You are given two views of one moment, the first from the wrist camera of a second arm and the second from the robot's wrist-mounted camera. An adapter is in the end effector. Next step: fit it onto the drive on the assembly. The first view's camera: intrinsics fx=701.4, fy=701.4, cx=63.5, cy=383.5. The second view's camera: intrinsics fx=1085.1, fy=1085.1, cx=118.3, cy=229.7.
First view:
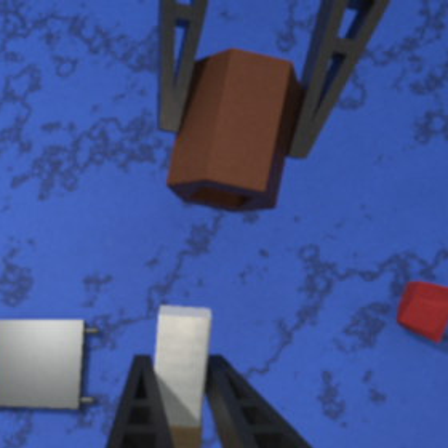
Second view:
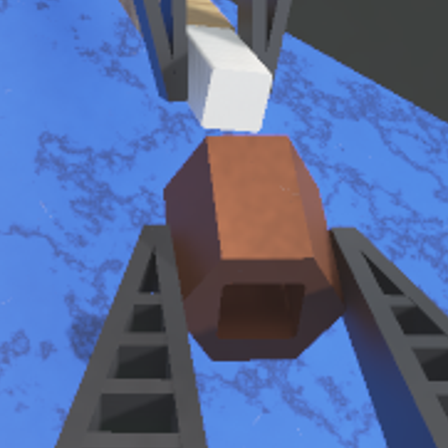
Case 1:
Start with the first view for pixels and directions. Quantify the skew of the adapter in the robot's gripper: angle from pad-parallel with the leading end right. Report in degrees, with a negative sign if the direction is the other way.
0

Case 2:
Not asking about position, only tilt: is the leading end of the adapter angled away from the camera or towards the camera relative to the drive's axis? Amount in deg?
towards, 16°

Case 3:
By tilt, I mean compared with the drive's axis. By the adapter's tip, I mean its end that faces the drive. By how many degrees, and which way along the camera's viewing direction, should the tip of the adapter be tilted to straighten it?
16° away from the camera

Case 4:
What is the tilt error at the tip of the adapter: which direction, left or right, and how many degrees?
Left, 6°

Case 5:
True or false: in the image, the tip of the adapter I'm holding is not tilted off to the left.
False

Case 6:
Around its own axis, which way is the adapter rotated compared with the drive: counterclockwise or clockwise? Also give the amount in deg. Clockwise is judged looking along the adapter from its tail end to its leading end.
counterclockwise, 11°

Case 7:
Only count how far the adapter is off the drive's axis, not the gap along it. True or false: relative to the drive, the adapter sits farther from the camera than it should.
True

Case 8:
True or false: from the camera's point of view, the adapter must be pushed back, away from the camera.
False
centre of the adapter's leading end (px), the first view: (220,197)
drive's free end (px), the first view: (185,311)
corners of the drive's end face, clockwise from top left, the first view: (160,305), (210,308), (211,318), (158,314)
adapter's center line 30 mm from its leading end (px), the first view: (245,75)
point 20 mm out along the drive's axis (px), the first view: (192,230)
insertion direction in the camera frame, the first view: [-0.04, 0.95, 0.30]
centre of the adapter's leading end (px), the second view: (240,187)
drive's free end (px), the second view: (237,100)
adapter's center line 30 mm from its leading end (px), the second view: (260,311)
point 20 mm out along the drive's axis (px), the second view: (267,141)
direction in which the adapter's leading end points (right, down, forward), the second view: [-0.02, -0.69, 0.72]
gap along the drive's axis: 28 mm
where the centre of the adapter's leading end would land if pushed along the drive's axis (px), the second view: (202,126)
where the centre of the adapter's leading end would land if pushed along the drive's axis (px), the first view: (209,308)
